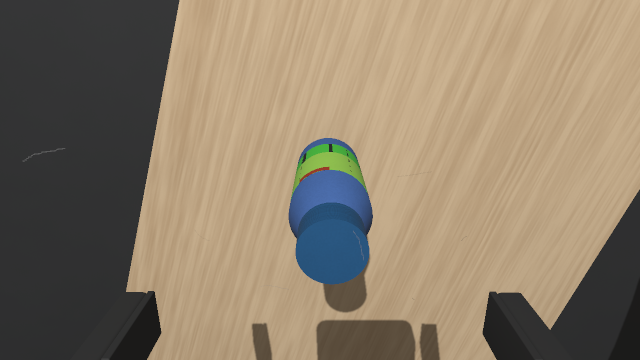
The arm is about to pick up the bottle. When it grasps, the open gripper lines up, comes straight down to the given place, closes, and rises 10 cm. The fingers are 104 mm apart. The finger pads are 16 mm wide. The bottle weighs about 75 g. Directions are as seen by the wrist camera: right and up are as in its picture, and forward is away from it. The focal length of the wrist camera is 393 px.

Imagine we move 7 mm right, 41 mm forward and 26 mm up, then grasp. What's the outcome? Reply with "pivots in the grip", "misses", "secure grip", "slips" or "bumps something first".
secure grip

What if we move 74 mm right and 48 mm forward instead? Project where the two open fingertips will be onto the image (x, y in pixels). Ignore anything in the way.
(370, 275) and (607, 275)

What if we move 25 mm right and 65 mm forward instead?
(264, 267) and (480, 267)
